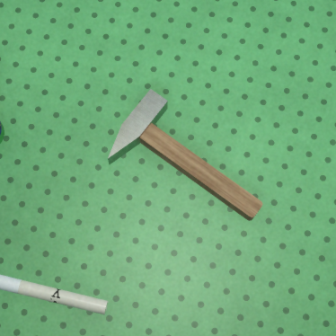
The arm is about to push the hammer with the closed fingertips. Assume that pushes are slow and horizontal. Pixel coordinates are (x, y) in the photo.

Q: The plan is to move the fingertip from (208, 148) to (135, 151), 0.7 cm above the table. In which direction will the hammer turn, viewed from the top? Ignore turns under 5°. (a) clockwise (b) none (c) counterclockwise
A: a
